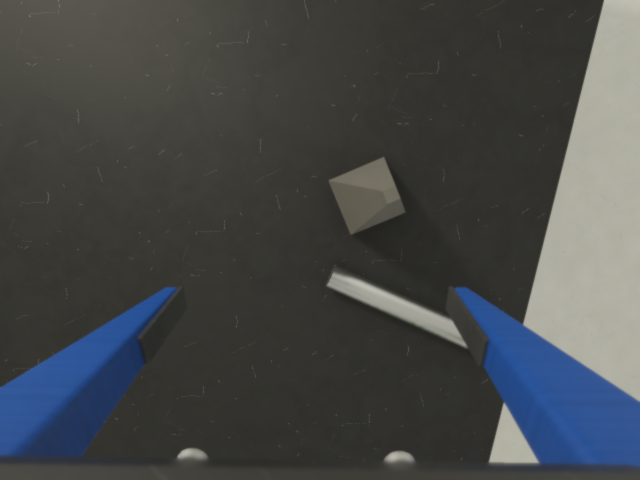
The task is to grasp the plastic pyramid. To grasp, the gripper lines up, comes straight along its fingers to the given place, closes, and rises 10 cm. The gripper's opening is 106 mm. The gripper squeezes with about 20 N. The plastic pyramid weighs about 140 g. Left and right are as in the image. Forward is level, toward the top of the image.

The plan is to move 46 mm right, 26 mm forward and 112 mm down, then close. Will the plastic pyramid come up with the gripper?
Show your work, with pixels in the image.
Open fingertips: (311, 218) and (457, 217)
Their height above the table: 79 mm
Way in: clear.
The fingers overlap it by 11 mm from their tips.
They meet a corner or a slope.
That's too steep for friction to hold.
Answer: No.
